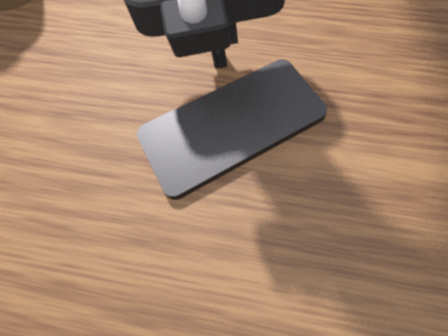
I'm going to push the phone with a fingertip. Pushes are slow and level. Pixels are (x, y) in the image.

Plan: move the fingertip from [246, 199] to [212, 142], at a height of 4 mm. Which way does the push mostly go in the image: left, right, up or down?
up

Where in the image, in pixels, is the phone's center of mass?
[233, 123]

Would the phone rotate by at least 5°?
Yes
